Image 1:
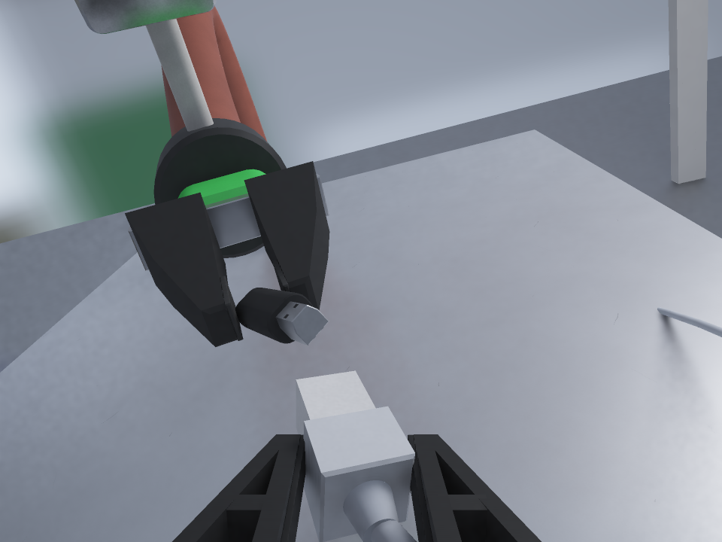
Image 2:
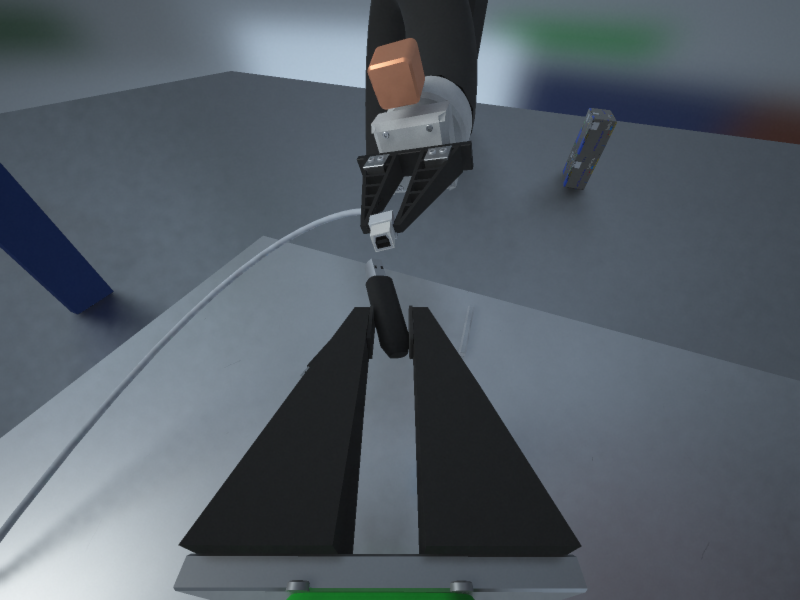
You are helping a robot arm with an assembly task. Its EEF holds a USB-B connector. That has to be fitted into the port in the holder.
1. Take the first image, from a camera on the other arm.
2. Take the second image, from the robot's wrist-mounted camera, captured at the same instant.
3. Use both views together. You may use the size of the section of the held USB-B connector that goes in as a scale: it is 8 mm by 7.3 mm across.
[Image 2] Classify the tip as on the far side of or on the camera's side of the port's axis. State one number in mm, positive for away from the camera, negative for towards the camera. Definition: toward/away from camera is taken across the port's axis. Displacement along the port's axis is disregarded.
-1
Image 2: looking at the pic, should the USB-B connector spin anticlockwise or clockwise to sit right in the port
anticlockwise
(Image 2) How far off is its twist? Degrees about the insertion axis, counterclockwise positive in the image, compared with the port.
-38
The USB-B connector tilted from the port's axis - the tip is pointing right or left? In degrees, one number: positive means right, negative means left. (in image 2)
-17
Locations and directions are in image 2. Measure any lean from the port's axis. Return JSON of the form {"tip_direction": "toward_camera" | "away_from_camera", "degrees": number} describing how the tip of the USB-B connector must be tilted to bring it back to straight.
{"tip_direction": "away_from_camera", "degrees": 16}
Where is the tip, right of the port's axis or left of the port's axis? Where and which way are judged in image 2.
left
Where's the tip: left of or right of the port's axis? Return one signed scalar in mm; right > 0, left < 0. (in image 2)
-3
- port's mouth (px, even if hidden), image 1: (325, 398)
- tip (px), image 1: (309, 323)
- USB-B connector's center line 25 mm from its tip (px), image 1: (276, 313)
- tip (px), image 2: (373, 263)
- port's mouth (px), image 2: (382, 241)
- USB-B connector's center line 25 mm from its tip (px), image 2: (384, 303)
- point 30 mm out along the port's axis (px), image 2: (379, 271)
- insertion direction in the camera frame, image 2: [0.00, -0.65, 0.76]
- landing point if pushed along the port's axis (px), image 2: (376, 239)
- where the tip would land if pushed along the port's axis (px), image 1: (338, 385)
